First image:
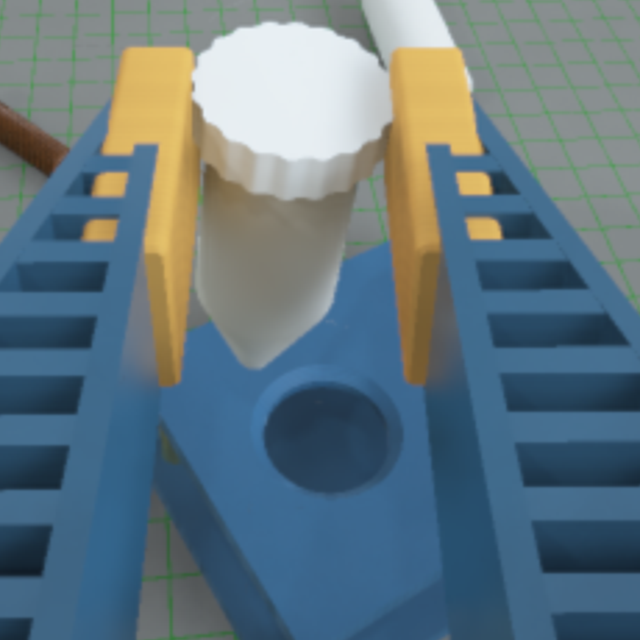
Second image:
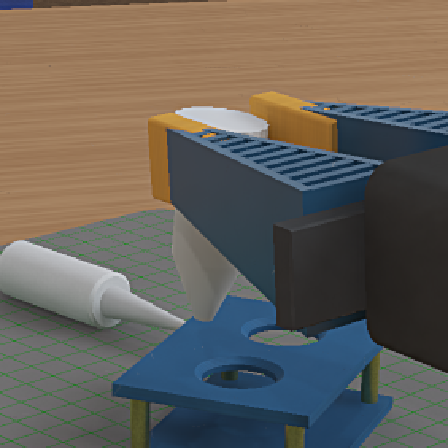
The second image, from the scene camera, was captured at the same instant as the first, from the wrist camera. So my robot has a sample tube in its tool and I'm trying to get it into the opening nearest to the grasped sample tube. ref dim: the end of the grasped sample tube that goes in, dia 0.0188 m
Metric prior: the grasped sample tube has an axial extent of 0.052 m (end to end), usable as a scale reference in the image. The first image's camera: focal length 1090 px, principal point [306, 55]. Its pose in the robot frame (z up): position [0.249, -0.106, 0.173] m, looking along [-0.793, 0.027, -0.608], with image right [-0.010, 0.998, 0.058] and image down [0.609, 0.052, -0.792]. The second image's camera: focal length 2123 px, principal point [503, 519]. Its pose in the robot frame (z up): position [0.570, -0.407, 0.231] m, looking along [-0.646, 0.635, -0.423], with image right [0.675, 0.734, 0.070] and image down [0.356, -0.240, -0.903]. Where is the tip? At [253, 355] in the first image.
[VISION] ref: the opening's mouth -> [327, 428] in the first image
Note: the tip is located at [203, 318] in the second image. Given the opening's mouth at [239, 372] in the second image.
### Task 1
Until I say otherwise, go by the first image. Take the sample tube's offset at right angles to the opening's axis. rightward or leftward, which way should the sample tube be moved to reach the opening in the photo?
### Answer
rightward

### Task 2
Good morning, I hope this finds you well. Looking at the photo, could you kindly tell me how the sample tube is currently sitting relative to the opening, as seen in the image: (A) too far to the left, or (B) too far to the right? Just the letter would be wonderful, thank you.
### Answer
A

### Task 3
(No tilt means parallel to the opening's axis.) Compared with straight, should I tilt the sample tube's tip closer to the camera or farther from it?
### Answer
Closer to the camera.

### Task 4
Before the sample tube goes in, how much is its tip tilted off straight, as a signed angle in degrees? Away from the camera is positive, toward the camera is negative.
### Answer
+1.9°

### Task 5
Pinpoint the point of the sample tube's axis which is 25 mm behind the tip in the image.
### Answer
[271, 240]

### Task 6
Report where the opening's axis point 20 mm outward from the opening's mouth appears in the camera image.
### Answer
[337, 345]

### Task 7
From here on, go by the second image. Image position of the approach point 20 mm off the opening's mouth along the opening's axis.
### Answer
[240, 299]

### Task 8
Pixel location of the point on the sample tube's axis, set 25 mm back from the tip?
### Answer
[211, 224]

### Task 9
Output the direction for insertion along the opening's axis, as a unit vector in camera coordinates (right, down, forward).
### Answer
[-0.07, 0.90, 0.42]

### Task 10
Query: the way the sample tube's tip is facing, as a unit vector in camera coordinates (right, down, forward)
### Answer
[-0.14, 0.90, 0.41]

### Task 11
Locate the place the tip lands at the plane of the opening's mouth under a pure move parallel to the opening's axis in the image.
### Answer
[202, 381]

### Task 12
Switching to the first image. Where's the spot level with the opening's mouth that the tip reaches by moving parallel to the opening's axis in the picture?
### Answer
[250, 425]
